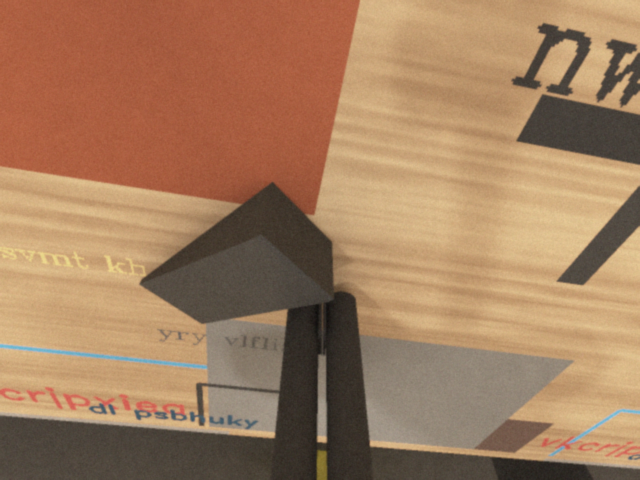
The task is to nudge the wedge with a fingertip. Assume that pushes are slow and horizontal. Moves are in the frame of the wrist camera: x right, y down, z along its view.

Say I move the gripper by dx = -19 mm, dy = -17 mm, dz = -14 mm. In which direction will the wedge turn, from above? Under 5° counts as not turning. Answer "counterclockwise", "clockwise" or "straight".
counterclockwise

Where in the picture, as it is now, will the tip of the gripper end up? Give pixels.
(269, 259)

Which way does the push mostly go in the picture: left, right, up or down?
left
